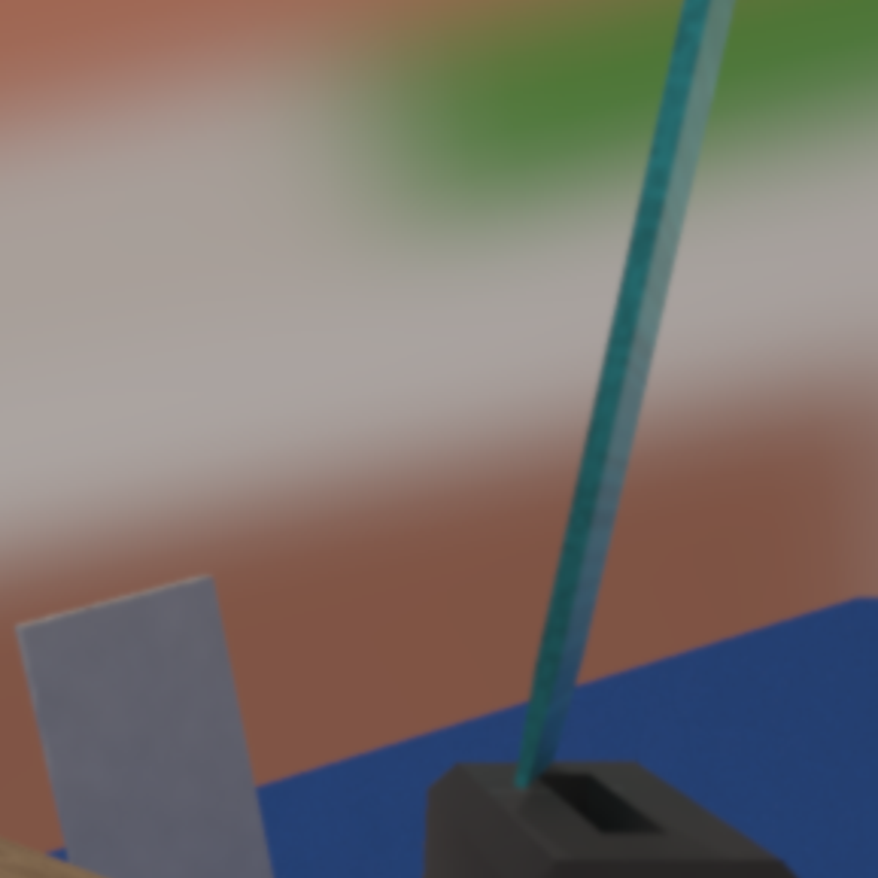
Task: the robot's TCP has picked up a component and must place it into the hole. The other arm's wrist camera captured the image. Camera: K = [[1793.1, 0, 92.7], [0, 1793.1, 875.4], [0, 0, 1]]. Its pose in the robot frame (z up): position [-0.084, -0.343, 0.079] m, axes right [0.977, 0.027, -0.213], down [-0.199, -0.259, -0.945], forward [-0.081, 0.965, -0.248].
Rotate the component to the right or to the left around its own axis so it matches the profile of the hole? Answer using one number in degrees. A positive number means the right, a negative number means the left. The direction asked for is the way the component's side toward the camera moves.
21
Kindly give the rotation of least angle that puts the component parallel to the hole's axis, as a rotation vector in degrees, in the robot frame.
[1, -9, 0]
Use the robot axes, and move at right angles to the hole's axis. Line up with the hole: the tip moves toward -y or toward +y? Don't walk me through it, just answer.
-y
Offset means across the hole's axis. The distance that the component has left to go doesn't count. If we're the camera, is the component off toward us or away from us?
away from us
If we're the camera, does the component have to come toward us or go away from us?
toward us
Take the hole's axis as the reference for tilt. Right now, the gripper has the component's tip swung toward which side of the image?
Left
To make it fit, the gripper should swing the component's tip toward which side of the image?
Right
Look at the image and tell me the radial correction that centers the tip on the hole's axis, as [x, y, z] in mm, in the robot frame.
[3.0, -5.1, -0.6]
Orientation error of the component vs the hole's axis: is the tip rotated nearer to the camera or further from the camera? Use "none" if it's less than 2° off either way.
nearer
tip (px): (535, 772)
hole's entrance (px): (594, 801)
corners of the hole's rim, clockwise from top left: (530, 772), (589, 772), (669, 833), (601, 833)
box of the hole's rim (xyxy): [530, 772, 669, 833]
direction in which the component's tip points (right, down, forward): [-0.16, 0.96, 0.25]
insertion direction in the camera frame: [0.00, 0.97, 0.26]
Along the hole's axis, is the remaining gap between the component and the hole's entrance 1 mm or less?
yes
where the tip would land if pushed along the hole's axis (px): (534, 785)
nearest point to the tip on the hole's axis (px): (595, 788)
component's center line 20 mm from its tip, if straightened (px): (553, 485)
